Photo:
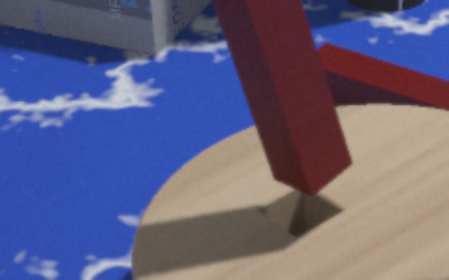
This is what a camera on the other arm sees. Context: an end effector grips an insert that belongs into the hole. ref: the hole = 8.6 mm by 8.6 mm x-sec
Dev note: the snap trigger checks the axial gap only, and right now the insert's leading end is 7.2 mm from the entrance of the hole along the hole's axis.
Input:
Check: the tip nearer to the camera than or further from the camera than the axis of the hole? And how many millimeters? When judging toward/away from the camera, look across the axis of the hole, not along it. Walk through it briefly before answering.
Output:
Tip at (314, 173), hole at (300, 208)
Gap along the axis ≈ 7.2 mm
Pushed straight in, it lands at (316, 217)
Its miss has a component of 9.0 px nearer to the camera
Scale that way ≈ 4.37 px/mm
Offset = 9.0 / 4.37 = 2.1 mm
So: 2.1 mm nearer

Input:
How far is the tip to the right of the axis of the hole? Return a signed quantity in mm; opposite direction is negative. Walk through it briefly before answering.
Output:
Tip at (314, 173), hole at (300, 208)
Gap along the axis ≈ 7.2 mm
Pushed straight in, it lands at (316, 217)
Its miss has a component of 15.6 px to the right
Scale that way ≈ 7.17 px/mm
Offset = 15.6 / 7.17 = 2.2 mm
So: +2.2

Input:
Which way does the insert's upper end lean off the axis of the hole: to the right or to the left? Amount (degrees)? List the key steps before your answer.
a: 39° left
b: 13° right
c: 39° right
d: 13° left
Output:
Tip at (314, 173)
20 mm back along its center line: (273, 51)
If it were straight, that would be at (308, 46)
The difference has a component of 35.1 px to the left
At about 7.62 px/mm, that's 35.1 / 7.62 = 4.6 mm
Its upper end leans asin(4.6 / 20) = 13° that way, so its tip points to the right
So: d

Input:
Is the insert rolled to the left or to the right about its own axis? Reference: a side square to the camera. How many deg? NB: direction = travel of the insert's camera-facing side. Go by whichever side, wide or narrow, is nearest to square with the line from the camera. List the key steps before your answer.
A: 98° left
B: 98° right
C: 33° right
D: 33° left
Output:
Across its tip, its midline runs from (293, 190) to (334, 157)
Square to the camera, that would run from (286, 183) to (341, 164)
So it's rolled about 33° to the right
So: C
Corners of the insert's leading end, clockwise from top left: (274, 181), (315, 149), (353, 165), (312, 198)
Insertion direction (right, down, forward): [0.05, 0.91, 0.40]
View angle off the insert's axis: 56°
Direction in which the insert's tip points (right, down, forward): [0.28, 0.88, 0.39]
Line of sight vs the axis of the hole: 54°
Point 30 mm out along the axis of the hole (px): (290, 21)
